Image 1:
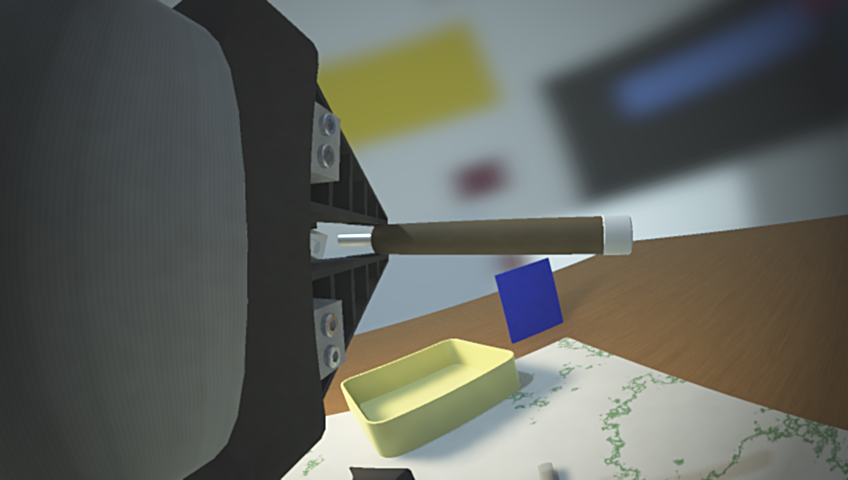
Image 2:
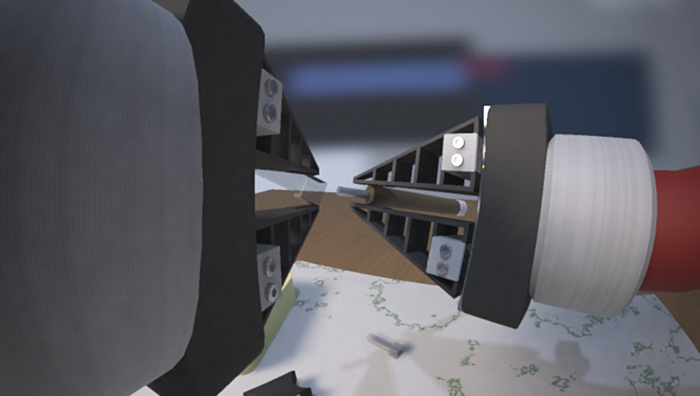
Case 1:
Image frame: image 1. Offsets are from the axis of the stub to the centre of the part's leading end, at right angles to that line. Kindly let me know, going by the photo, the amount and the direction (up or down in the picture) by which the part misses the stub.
Down, 4 mm
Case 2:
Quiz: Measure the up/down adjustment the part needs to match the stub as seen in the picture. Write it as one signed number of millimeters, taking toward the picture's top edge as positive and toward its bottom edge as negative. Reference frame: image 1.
+4 mm
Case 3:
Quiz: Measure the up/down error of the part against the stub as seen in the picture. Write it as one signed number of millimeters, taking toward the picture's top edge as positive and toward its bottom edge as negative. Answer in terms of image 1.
-4 mm
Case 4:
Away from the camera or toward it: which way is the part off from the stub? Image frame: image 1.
toward
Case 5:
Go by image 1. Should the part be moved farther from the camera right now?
Yes
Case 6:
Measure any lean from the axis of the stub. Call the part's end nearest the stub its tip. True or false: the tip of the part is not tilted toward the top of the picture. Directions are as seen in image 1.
True
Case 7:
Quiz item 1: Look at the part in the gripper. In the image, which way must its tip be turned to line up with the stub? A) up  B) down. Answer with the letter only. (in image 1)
A
